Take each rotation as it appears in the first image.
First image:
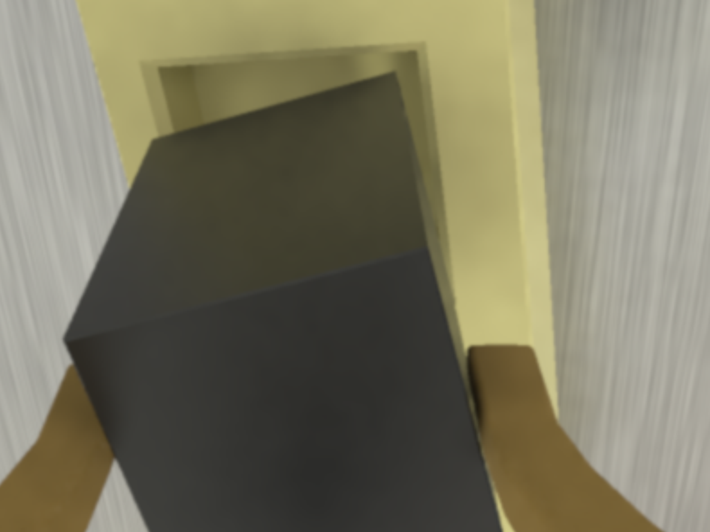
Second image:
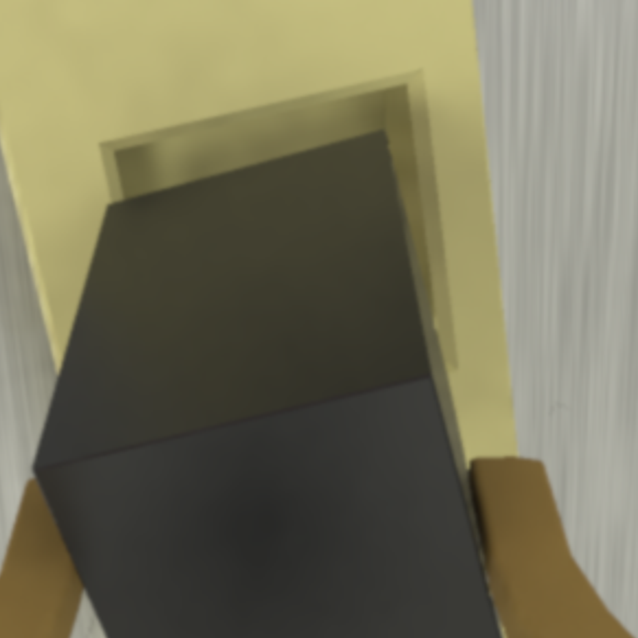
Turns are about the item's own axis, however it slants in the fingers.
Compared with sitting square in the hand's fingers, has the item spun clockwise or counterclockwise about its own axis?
Counterclockwise

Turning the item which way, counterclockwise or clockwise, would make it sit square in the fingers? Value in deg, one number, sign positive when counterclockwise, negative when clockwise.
-13
